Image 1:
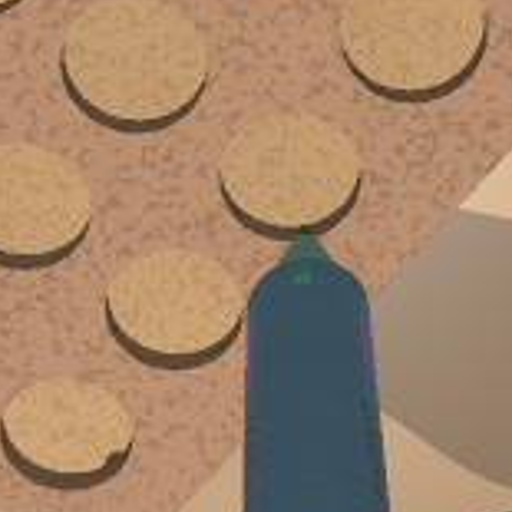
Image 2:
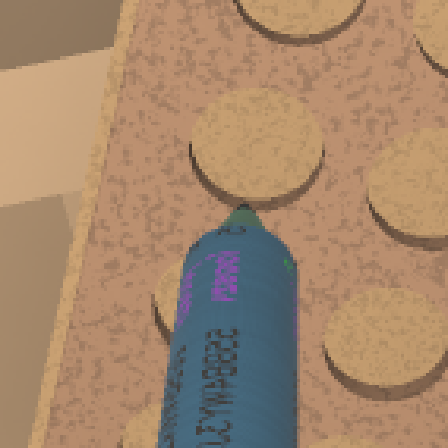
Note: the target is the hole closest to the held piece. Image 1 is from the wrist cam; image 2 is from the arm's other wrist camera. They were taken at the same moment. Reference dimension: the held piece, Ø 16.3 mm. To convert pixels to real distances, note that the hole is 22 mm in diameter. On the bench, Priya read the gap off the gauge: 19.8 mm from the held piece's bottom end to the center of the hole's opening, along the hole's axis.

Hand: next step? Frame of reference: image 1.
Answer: It's lined up and straight, so slide it straight in.
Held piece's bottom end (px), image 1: x=304, y=230
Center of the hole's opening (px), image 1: x=290, y=177
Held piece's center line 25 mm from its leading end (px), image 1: x=308, y=314
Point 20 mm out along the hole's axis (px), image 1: x=291, y=235
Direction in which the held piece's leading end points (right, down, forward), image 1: [-0.03, -0.44, 0.90]
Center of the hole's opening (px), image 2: x=256, y=150
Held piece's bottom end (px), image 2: x=244, y=207
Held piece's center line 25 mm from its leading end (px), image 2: x=239, y=278
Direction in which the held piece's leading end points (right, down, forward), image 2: [0.04, -0.38, 0.92]
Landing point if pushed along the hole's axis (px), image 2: x=248, y=158
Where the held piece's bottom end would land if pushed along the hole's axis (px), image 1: x=302, y=173
